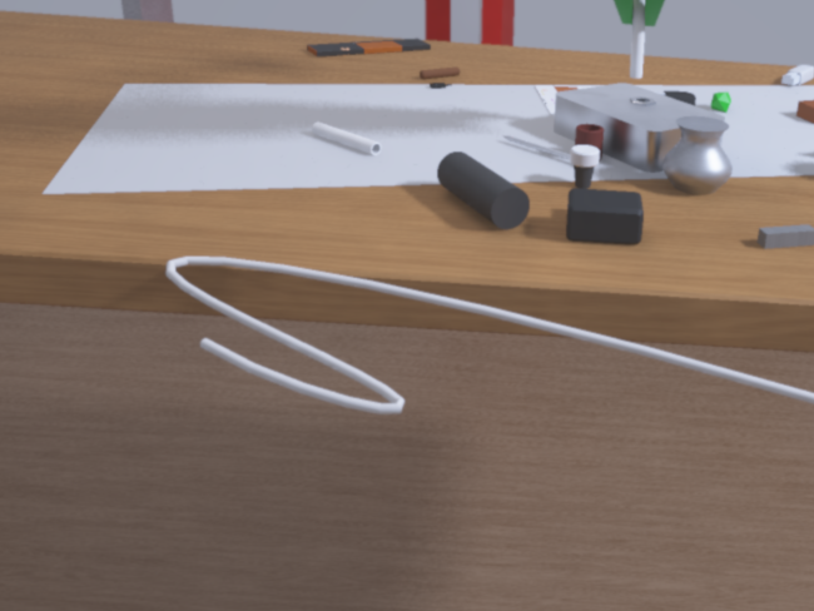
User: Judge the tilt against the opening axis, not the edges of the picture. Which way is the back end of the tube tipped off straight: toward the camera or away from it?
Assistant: The back end is tipped toward the camera.
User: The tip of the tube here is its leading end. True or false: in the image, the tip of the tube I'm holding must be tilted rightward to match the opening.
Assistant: False
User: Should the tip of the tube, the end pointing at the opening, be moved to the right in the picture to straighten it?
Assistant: No
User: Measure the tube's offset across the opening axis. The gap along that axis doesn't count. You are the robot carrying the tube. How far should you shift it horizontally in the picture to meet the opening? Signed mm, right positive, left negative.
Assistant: +6.6 mm
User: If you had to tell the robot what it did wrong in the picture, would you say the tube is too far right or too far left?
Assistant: I'd say it's too far left.
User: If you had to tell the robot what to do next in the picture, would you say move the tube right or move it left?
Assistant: I'd say move it right.
